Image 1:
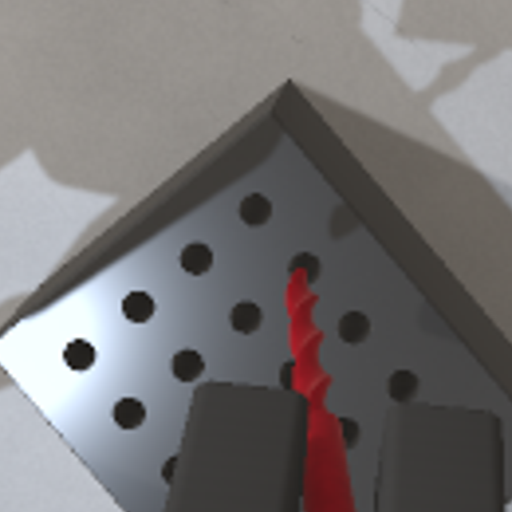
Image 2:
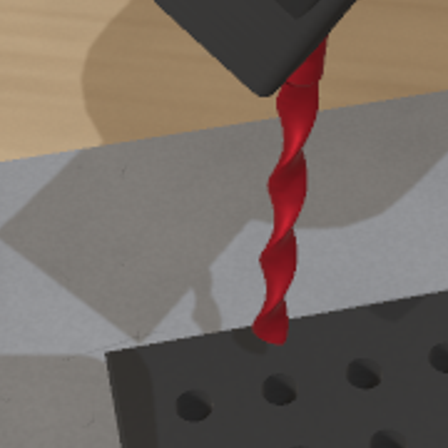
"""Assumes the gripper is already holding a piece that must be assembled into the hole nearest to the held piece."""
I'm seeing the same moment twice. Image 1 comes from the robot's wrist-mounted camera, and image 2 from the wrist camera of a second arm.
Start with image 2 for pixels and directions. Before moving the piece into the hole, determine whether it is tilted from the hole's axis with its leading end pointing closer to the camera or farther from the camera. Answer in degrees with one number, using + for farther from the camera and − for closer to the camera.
-7
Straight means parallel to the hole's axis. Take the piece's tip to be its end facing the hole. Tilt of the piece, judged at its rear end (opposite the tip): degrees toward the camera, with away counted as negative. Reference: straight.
-7°
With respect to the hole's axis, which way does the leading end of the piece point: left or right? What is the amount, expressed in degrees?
Left, 5 degrees
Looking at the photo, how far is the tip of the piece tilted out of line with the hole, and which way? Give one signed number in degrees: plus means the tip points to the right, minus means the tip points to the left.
-5°
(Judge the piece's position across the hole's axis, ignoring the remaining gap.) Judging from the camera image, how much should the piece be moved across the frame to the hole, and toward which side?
1.2 mm toward the right
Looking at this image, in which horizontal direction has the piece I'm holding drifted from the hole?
To the left.
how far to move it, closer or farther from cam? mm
closer, 0.9 mm
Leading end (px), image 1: (300, 282)
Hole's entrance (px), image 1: (305, 269)
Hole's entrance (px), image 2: (280, 389)
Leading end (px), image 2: (268, 336)
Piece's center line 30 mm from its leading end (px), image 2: (298, 95)
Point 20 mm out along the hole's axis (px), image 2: (282, 270)
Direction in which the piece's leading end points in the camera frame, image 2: [-0.07, 0.71, 0.70]
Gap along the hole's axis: 8.4 mm
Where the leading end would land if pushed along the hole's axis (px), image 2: (268, 382)
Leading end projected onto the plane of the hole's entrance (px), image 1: (307, 257)
